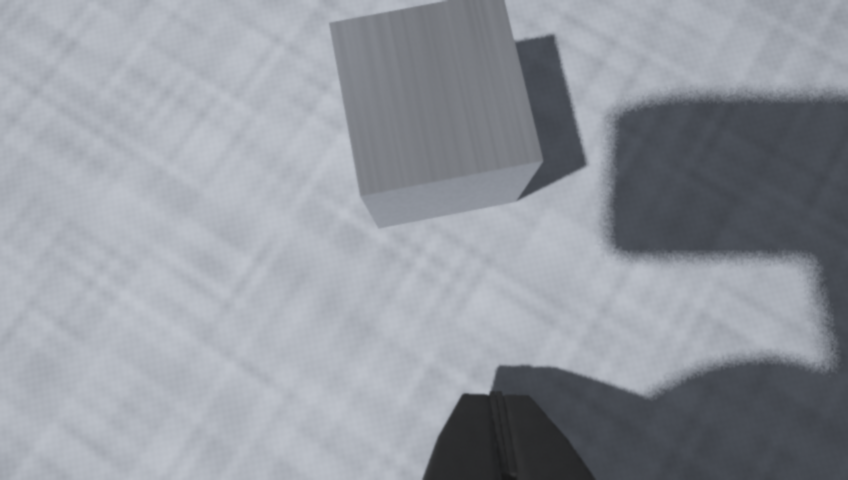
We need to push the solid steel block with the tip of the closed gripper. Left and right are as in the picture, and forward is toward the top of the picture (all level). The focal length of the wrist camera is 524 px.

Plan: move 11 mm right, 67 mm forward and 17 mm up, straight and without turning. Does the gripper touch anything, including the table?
Yes.

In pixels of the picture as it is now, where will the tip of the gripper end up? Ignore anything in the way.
(543, 124)

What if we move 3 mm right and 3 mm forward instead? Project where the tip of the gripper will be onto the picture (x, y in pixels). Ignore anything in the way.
(503, 409)
